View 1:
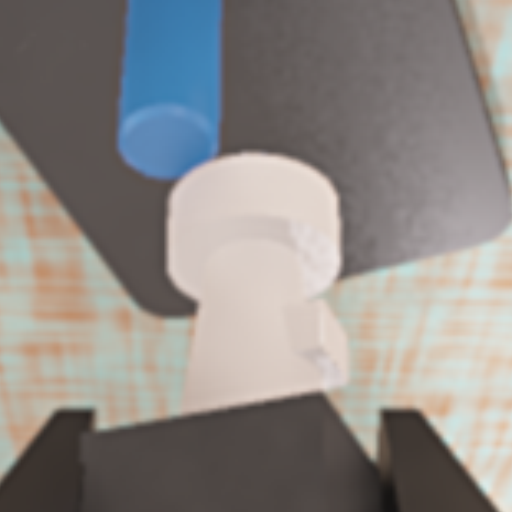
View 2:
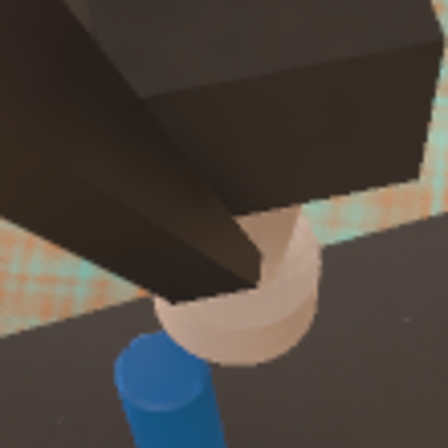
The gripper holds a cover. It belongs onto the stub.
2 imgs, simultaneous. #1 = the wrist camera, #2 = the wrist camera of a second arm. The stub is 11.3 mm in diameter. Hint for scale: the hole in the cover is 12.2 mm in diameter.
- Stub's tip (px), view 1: [168, 147]
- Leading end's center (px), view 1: [253, 206]
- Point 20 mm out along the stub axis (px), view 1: [161, 287]
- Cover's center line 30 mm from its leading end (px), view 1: [254, 439]
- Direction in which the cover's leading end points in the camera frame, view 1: [0.00, -0.89, 0.46]
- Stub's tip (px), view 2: [161, 367]
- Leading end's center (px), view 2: [235, 295]
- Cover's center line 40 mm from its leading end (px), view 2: [243, 69]
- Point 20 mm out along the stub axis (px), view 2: [135, 270]
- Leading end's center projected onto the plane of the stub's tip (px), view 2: [236, 301]
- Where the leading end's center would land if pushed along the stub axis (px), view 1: [253, 198]
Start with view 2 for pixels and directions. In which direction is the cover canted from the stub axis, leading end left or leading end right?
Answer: Left
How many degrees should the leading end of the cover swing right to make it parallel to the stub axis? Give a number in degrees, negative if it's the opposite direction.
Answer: 6
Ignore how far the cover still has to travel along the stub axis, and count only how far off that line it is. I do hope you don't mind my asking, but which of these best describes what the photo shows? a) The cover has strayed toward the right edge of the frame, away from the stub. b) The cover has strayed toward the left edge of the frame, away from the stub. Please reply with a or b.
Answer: a
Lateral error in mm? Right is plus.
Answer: 11 mm
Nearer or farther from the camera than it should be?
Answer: farther
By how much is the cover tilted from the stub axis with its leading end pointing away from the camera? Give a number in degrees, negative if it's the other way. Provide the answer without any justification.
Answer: 2
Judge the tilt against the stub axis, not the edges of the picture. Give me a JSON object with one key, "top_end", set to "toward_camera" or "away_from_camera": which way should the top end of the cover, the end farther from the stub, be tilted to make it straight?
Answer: {"top_end": "away_from_camera"}
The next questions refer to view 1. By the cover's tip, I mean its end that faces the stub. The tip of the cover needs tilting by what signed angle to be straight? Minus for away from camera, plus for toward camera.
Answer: -7°
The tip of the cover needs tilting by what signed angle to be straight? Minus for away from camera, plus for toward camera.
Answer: -7°
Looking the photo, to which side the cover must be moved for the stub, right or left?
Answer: Left
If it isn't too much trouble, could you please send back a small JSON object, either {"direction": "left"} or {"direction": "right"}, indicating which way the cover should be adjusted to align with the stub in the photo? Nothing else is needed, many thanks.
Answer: {"direction": "left"}
